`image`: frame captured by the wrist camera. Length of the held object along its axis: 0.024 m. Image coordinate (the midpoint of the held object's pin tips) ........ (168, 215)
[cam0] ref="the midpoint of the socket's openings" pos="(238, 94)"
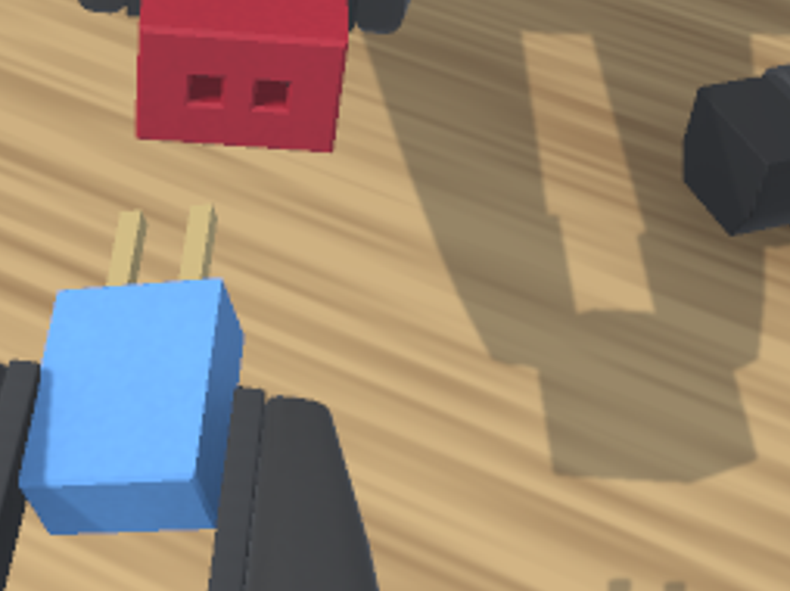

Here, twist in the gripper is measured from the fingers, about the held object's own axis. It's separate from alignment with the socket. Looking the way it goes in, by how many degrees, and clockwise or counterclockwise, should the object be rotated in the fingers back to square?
It should be rotated 17.4° clockwise back to square.
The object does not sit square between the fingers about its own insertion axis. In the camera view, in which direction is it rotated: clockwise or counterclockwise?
Counterclockwise
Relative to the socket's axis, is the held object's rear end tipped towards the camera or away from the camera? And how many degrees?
Away, 8.7°
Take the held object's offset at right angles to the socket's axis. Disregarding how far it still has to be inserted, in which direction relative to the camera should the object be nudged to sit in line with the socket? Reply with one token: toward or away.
away
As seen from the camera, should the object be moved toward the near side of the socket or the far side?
far
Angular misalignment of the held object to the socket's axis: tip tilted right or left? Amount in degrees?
Right, 3.9°
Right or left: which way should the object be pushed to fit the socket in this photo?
It should be pushed to the right.
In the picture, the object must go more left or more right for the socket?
More right
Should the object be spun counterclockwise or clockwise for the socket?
Clockwise
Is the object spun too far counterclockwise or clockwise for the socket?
Counterclockwise
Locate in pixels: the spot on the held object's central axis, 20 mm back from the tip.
(127, 457)
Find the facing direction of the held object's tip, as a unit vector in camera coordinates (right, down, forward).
[0.10, -0.78, 0.62]
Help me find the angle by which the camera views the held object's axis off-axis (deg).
49.2°
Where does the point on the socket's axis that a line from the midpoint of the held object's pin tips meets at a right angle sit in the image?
(233, 231)
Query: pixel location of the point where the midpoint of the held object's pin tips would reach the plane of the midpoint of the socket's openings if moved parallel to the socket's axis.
(180, 78)
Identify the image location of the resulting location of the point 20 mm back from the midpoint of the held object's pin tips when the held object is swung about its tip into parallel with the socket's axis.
(150, 428)
